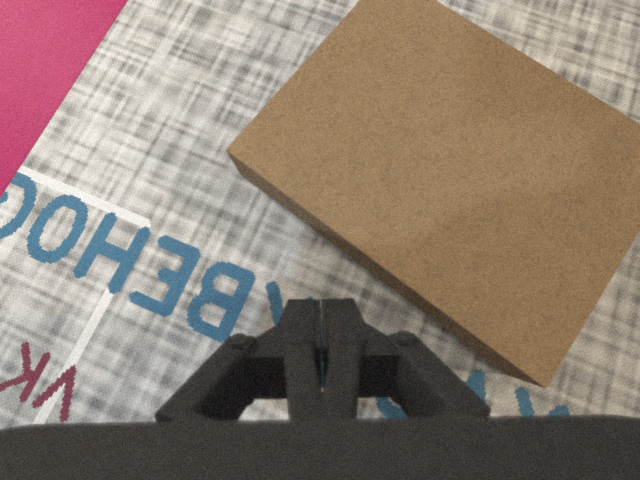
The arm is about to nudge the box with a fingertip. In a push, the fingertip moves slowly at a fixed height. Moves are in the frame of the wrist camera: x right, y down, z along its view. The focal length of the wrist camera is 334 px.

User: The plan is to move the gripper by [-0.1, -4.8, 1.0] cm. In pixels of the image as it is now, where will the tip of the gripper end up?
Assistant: [317, 180]

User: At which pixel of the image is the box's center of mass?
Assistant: [443, 164]

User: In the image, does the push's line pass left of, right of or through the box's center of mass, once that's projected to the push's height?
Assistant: Left of it

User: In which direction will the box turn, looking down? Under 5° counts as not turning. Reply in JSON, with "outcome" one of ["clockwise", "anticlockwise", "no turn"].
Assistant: {"outcome": "clockwise"}
